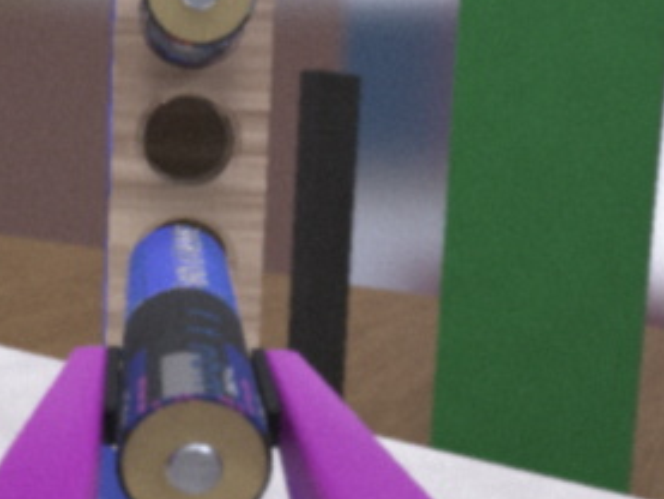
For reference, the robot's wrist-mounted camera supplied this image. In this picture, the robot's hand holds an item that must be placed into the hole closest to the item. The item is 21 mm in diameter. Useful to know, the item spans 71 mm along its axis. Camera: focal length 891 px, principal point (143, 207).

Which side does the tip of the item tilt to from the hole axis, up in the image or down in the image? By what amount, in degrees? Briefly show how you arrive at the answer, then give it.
Tip at (176, 273)
50 mm back along its center line: (187, 391)
If it were straight, that would be at (181, 332)
The difference has a component of 61.1 px down in the image
At about 6.43 px/mm, that's 61.1 / 6.43 = 9.5 mm
Its tail end leans asin(9.5 / 50) = 11° that way, so its tip points up in the image
So: 11° up
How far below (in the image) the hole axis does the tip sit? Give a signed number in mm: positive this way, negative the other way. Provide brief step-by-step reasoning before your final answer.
Tip at (176, 273), hole at (184, 265)
Gap along the axis ≈ 22.9 mm
Pushed straight in, it lands at (175, 256)
Its miss has a component of 9.0 px up in the image
Scale that way ≈ 4.26 px/mm
Offset = 9.0 / 4.26 = 2.1 mm
So: -2.1
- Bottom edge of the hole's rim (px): (183, 310)
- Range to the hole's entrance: 20.8 cm
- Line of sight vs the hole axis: 10°
